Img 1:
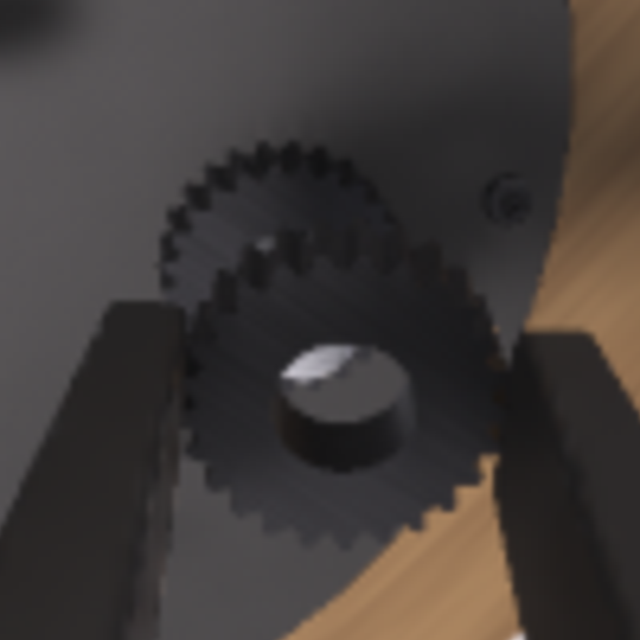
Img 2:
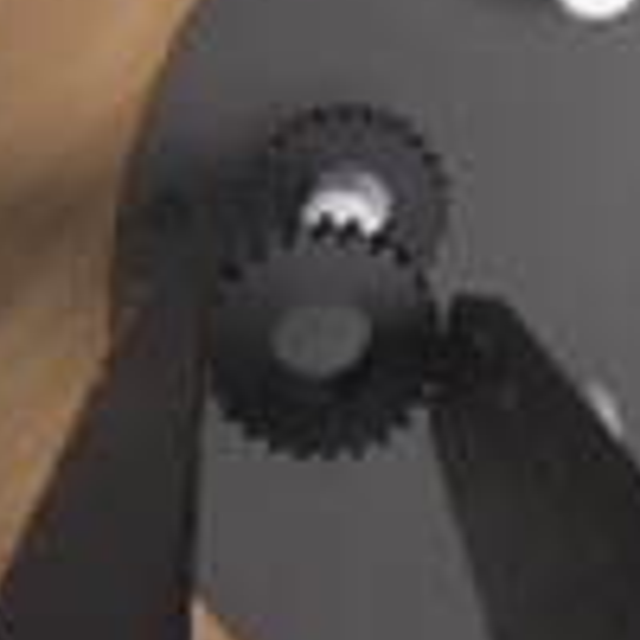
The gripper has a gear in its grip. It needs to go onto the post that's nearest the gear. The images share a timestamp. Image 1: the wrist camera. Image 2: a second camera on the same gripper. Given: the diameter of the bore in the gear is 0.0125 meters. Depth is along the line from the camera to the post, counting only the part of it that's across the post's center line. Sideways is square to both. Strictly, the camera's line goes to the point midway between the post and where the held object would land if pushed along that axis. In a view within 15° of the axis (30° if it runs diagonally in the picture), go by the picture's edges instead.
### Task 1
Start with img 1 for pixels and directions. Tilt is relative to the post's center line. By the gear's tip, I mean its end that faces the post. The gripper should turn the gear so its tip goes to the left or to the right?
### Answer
So the tip goes to the left.
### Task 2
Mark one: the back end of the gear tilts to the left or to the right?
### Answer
left
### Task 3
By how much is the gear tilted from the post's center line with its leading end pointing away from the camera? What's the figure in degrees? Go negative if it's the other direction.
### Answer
4
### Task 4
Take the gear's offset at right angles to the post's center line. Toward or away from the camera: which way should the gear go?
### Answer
Away from the camera
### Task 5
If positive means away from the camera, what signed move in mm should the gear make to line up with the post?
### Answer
+6.3 mm
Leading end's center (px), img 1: (341, 362)
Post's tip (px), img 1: (309, 336)
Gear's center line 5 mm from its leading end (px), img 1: (343, 387)
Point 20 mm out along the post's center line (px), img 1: (344, 427)
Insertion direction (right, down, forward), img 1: [-0.13, -0.33, 0.93]
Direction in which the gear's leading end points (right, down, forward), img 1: [0.03, -0.33, 0.94]
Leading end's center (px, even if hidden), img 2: (318, 326)
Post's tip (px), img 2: (337, 234)
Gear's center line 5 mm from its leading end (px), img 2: (321, 339)
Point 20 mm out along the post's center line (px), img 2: (321, 273)
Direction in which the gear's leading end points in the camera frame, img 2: [-0.05, -0.27, 0.96]
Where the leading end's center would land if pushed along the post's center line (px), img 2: (335, 282)
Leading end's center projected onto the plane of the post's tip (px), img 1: (306, 278)
